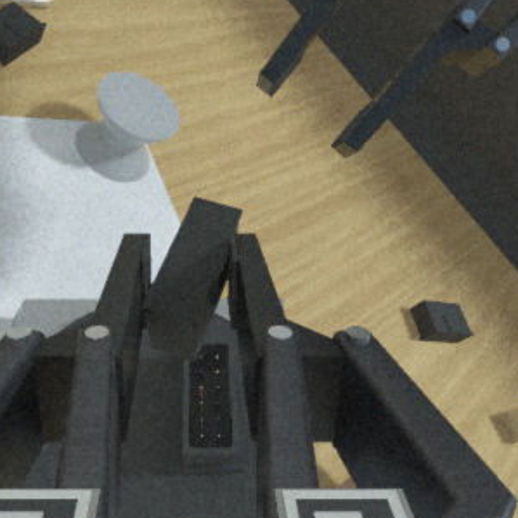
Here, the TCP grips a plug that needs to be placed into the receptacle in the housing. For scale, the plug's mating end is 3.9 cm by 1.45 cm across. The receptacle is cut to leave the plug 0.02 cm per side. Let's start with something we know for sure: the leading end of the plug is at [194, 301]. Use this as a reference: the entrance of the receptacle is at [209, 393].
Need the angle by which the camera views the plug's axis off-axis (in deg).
31 degrees

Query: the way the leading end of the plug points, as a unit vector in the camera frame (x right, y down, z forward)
[0.00, 0.58, 0.81]

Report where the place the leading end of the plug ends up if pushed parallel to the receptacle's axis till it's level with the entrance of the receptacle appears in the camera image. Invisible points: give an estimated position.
[195, 364]

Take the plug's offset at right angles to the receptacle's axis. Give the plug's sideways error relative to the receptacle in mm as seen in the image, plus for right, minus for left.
-5.6 mm

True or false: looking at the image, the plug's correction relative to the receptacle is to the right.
True

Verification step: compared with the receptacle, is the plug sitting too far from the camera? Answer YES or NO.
YES

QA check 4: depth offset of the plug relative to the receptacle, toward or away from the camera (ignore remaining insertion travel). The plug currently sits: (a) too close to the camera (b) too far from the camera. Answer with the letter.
b

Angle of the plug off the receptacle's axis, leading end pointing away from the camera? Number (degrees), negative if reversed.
+1

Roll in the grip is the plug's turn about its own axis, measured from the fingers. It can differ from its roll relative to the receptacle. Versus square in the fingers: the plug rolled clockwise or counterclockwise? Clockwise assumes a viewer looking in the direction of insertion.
clockwise

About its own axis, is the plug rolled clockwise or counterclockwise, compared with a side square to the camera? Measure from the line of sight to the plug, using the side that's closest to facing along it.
clockwise

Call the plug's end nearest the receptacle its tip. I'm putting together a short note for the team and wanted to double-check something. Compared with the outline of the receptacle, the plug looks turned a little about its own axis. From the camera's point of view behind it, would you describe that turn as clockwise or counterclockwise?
Clockwise

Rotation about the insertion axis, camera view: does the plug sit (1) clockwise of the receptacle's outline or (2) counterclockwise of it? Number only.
1
